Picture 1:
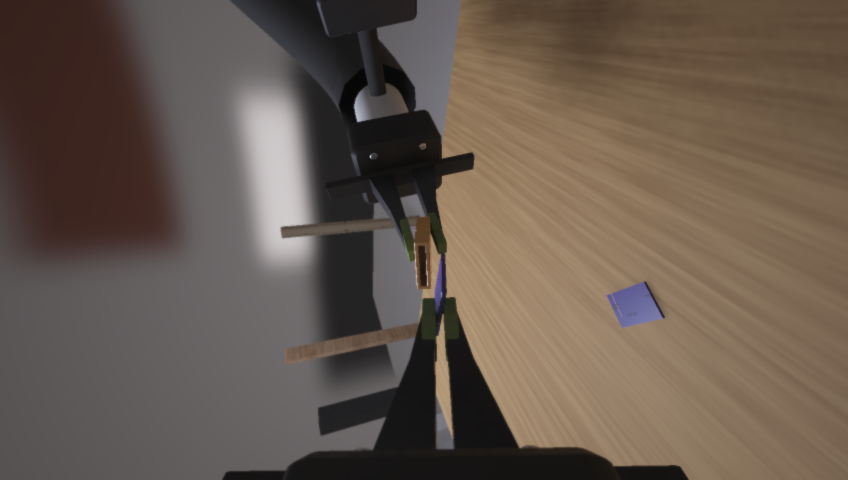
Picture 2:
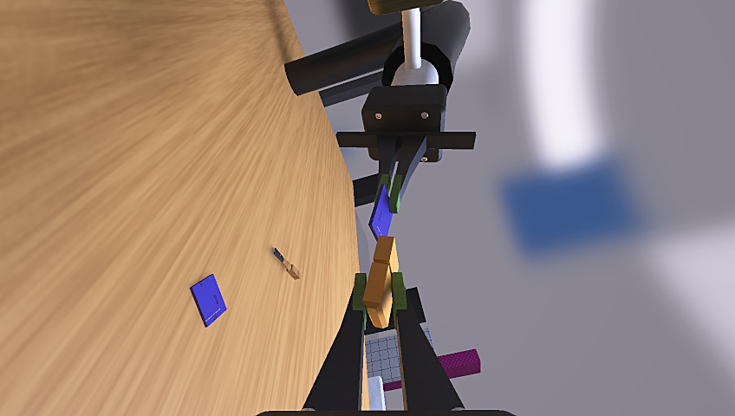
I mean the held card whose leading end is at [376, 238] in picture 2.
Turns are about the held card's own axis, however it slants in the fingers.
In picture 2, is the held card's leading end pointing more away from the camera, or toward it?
Toward
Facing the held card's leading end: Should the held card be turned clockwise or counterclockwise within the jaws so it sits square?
Clockwise
